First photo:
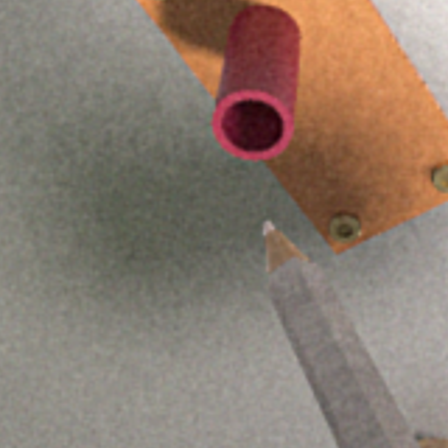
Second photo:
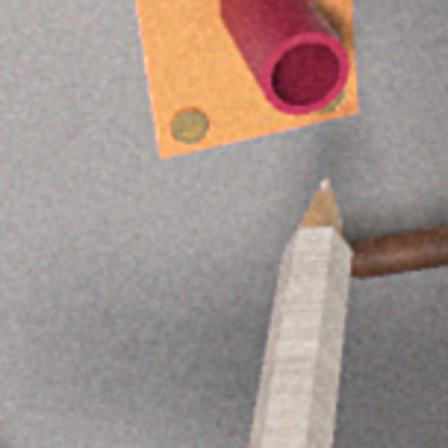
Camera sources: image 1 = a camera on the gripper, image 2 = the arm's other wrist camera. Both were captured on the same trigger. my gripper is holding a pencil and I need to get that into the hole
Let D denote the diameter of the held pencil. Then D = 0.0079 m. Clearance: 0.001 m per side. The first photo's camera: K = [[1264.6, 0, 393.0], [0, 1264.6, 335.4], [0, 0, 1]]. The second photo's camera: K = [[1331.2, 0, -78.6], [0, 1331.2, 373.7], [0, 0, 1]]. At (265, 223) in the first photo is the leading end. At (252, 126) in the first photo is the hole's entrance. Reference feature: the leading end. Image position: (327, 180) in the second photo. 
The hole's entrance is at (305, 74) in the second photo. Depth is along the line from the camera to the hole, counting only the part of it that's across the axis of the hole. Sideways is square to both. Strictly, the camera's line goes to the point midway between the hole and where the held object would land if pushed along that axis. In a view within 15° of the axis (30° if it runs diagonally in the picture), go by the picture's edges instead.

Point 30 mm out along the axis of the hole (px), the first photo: (236, 240)
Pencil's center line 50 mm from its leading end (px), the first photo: (369, 430)
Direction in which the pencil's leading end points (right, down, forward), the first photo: [-0.30, -0.52, 0.80]
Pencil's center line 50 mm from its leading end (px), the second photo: (292, 426)
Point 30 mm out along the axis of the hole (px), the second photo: (367, 170)
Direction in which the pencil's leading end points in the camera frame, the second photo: [0.30, -0.60, 0.74]
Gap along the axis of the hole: 29.8 mm
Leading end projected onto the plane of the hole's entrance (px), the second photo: (270, 84)
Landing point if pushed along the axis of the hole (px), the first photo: (278, 110)
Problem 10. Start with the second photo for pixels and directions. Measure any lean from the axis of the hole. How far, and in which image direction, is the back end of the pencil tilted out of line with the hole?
17° to the left
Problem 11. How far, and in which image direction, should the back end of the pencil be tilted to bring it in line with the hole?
17° to the right
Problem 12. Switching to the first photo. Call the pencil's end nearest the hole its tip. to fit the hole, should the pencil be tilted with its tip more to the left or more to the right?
right
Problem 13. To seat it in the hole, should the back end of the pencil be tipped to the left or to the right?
left
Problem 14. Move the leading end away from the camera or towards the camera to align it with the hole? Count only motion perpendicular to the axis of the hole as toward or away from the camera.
Away
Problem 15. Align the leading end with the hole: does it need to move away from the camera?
Yes
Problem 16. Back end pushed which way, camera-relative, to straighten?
Away from the camera.
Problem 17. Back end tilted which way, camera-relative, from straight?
Toward the camera.
